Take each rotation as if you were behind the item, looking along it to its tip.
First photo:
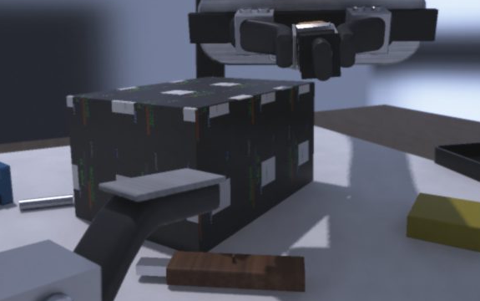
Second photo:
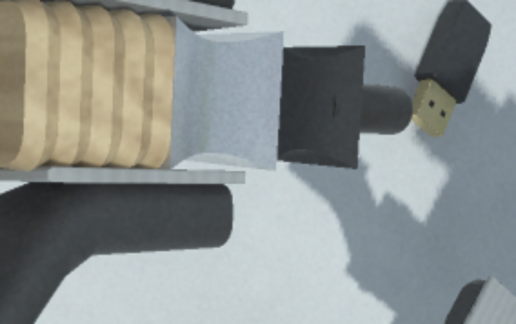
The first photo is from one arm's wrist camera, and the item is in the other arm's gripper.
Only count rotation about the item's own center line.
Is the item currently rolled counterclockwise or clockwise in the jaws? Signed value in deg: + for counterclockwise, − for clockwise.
-4
